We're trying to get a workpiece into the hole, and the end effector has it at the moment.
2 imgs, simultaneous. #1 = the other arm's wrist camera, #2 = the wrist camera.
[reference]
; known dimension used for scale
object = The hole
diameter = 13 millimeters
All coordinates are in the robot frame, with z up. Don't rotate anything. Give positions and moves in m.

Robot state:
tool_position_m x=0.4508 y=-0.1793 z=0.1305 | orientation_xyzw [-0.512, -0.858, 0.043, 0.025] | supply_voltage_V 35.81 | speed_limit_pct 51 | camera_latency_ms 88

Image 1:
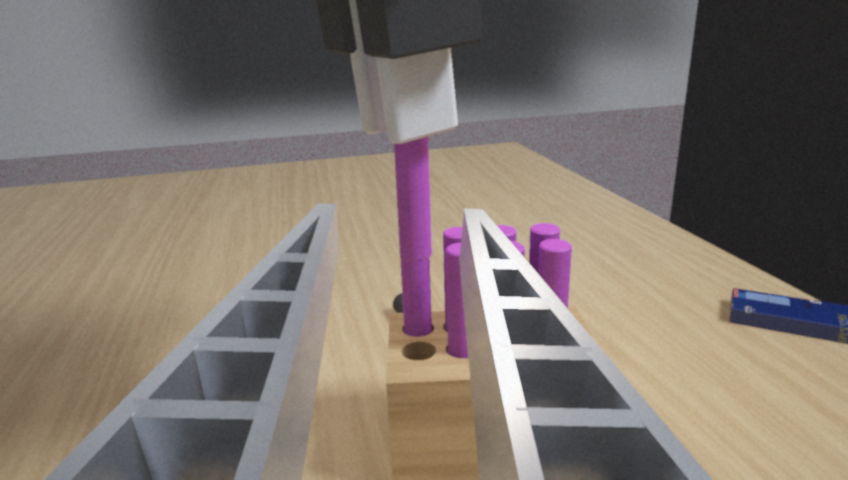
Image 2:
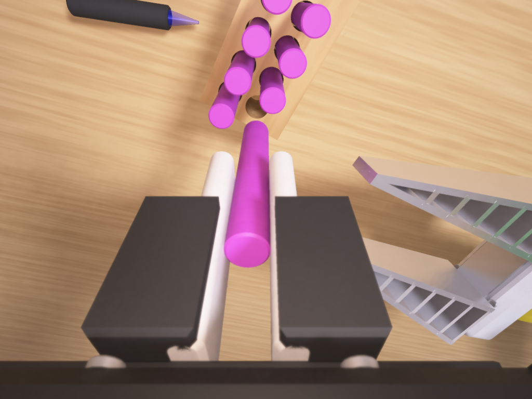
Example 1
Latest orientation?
[-0.512, -0.858, 0.043, 0.025]
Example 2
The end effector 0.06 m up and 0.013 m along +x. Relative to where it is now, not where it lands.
x=0.0130 y=0.0000 z=0.0600
